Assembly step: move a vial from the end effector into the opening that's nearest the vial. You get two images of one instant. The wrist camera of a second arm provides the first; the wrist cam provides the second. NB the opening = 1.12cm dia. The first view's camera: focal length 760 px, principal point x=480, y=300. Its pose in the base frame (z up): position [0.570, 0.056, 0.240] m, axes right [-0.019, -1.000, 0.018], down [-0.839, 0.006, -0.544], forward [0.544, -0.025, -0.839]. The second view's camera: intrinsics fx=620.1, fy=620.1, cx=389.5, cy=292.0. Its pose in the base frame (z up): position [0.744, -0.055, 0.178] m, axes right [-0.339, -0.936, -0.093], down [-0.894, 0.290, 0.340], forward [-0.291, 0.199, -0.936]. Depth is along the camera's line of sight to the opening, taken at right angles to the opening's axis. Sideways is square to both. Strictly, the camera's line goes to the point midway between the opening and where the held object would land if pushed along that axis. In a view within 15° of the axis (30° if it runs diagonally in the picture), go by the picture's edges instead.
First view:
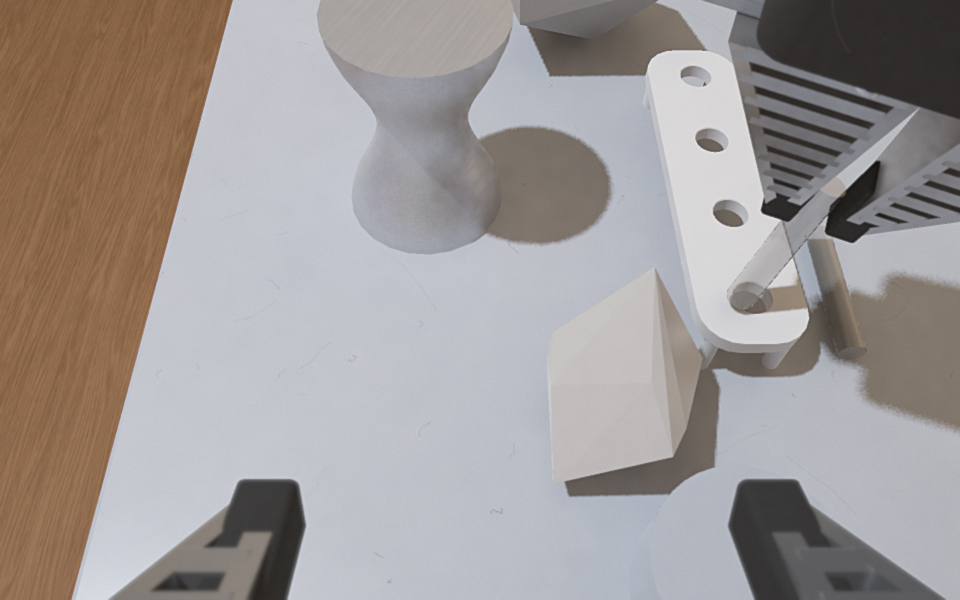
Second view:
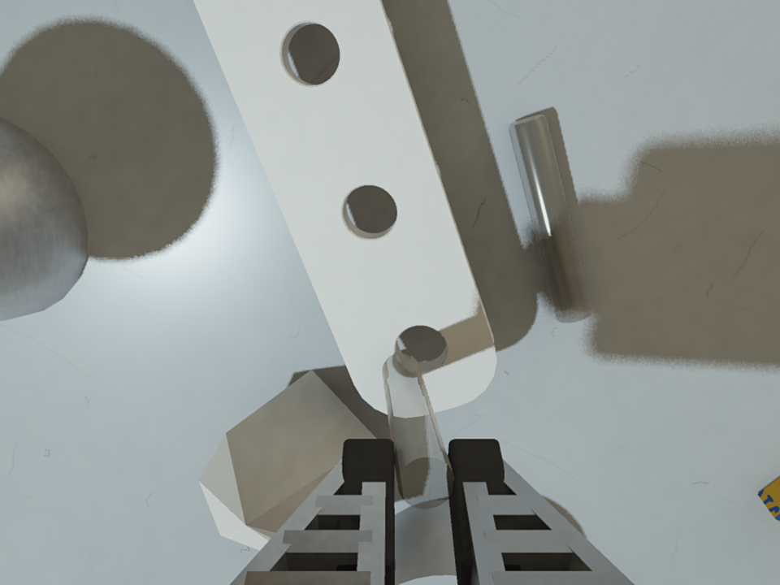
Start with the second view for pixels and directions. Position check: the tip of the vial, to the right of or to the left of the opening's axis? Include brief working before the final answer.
Tip at x=400, y=369, opening at x=420, y=349
Gap along the axis ≈ 2.5 mm
Pushed straight in, it lands at x=401, y=364
Its miss has a component of 17.2 px left
Scale that way ≈ 4.55 px/mm
Offset = 17.2 / 4.55 = 3.8 mm
Answer: Left

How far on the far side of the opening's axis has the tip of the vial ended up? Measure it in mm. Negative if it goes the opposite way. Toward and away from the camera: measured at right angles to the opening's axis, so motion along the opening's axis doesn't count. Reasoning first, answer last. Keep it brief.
The second view: tip at x=400, y=369, opening at x=420, y=349
The first view: tip at x=738, y=298, opening at x=752, y=297
Let g be the gap along the axis, d the offset away from the second view's camera, and s the offset to the right in the second view
s ≈ -3.8 mm
In the second view it looks 4.9 mm out along the axis: 0.43 g + 0.9 d + 0.03 s = 4.9
In the first view it looks -2.2 mm out along the axis: 0.62 g - 0.77 d + 0.12 s = -2.2
Solving: g = 2.6 mm, d = 4.3 mm
Answer: 4.3

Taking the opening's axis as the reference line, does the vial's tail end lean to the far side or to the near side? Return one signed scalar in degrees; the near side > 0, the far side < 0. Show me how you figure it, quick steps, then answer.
Tip at x=400, y=369
30 mm back along its center line: x=414, y=430
If it were straight, that would be at x=387, y=449
The difference has a component of 20.4 px to the near side
At about 4.99 px/mm, that's 20.4 / 4.99 = 4.1 mm
Its tail end leans asin(4.1 / 30) = 8° that way, so its tip points to the far side
Answer: 8

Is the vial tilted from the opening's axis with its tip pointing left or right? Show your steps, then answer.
Tip at x=400, y=369
30 mm back along its center line: x=414, y=430
If it were straight, that would be at x=387, y=449
The difference has a component of 24.3 px right
At about 5.84 px/mm, that's 24.3 / 5.84 = 4.2 mm
Its tail end leans asin(4.2 / 30) = 8° that way, so its tip points left
Answer: Left
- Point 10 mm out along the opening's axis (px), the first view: x=763, y=277
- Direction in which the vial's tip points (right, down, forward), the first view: [-0.20, 0.59, 0.79]
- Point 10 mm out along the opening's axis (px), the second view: x=418, y=370
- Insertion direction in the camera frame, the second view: [0.09, -0.34, 0.94]
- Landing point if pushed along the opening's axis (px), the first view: x=736, y=303

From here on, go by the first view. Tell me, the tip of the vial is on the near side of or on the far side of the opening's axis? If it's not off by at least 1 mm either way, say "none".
Near side

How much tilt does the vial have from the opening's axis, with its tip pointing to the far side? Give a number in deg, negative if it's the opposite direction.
-9

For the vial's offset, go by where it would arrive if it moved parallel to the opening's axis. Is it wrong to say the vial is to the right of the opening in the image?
Yes
